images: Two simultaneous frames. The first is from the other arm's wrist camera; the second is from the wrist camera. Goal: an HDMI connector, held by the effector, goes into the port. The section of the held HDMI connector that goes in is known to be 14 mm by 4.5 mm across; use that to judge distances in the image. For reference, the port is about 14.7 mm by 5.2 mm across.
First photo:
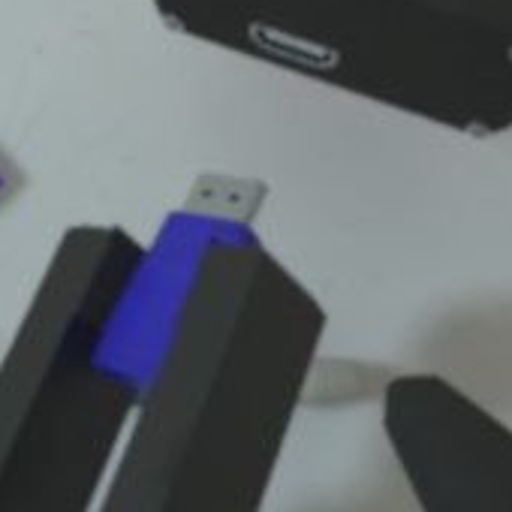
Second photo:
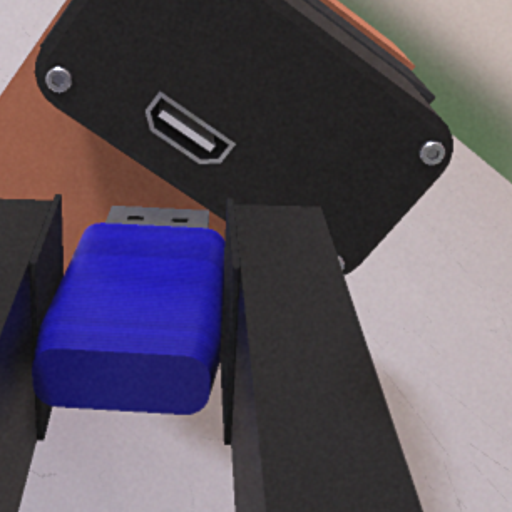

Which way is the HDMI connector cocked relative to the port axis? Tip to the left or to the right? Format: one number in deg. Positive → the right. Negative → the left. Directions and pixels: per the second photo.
3.7

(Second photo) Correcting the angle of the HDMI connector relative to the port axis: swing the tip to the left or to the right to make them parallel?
left

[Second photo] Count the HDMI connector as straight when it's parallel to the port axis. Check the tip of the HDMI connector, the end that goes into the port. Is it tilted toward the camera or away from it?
Away from it

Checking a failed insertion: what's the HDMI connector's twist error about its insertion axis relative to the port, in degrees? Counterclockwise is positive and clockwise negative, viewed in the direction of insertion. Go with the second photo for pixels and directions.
34.7°

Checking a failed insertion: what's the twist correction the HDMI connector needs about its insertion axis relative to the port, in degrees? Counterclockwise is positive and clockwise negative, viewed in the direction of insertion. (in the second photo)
-34.7°

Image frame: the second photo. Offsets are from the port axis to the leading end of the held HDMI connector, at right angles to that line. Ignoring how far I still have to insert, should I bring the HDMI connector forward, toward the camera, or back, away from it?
I should bring it forward.

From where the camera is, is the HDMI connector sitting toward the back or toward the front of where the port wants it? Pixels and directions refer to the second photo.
back

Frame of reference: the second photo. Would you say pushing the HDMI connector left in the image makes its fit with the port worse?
Yes

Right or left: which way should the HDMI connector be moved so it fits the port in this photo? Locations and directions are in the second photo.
right

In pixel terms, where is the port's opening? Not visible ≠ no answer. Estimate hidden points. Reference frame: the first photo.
(293, 47)

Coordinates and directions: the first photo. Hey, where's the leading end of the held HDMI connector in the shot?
(236, 182)

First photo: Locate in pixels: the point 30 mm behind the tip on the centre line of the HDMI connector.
(160, 332)

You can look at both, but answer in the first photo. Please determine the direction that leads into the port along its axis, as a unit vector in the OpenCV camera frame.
[0.36, -0.84, 0.41]

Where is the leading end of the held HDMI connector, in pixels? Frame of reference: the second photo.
(160, 221)

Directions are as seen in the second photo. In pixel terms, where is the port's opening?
(186, 132)

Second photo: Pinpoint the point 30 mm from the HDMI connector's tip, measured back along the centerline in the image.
(132, 332)

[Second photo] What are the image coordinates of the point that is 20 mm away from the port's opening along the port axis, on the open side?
(185, 178)

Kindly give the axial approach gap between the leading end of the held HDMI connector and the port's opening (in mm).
26.7 mm

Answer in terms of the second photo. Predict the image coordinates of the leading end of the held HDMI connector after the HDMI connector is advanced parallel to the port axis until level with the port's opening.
(166, 153)

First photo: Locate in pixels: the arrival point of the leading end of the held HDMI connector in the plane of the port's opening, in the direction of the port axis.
(287, 61)

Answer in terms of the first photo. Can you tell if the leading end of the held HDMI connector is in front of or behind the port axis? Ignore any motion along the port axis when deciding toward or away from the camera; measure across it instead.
behind

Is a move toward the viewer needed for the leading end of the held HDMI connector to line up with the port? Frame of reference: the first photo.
yes
